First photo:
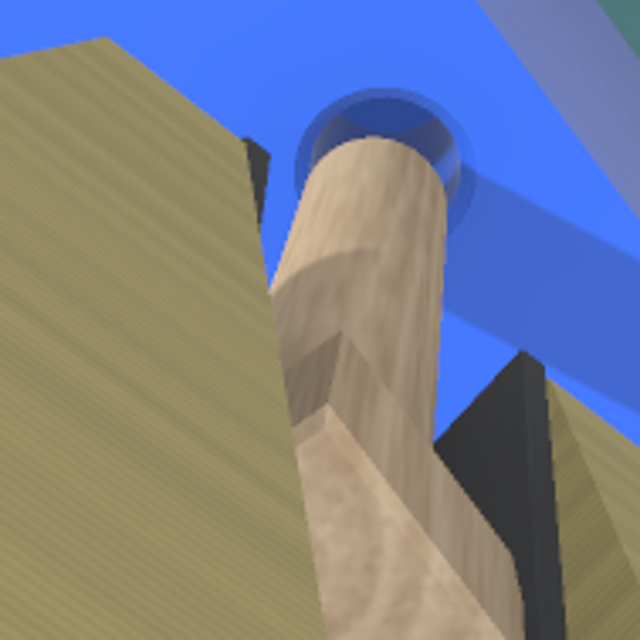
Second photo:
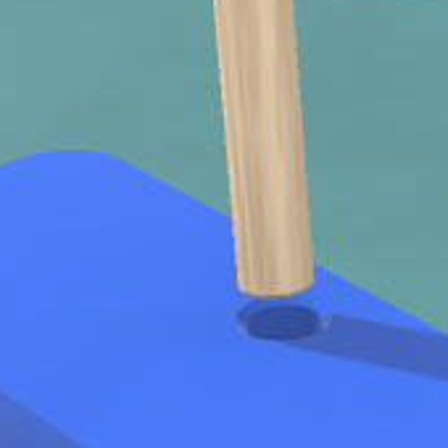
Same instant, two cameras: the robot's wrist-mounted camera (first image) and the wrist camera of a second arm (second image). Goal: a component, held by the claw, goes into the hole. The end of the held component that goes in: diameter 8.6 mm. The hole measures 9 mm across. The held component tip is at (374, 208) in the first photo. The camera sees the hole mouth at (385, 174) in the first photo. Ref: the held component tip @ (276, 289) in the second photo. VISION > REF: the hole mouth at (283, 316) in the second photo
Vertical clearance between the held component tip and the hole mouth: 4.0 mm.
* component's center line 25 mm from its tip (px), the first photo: (357, 296)
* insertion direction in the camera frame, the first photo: [0.00, -0.48, 0.88]
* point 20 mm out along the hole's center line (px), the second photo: (273, 157)
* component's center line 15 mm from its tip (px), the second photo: (266, 159)
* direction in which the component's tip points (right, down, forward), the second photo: [0.08, 0.94, 0.33]
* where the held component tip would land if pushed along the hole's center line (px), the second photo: (278, 319)
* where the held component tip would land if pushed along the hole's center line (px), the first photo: (375, 184)
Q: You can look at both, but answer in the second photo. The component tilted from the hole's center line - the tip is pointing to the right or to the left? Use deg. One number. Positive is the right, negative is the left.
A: +1
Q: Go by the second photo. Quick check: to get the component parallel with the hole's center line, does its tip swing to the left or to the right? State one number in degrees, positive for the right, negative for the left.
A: -1
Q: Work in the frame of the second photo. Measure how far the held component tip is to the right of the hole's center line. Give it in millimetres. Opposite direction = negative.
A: -0.6
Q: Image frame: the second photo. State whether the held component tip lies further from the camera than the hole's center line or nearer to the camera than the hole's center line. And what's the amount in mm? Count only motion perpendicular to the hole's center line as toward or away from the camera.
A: 0.6 mm nearer
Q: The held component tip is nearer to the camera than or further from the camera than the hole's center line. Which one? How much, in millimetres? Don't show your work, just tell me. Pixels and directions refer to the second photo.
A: 0.6 mm nearer
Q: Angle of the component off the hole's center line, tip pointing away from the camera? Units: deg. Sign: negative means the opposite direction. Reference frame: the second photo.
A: -11
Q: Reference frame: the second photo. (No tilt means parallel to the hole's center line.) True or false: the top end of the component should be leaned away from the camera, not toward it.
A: False
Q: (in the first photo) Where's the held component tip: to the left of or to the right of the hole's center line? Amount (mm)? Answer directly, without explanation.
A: 0.6 mm left
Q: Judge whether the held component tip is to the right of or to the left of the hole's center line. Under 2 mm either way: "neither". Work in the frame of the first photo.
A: neither
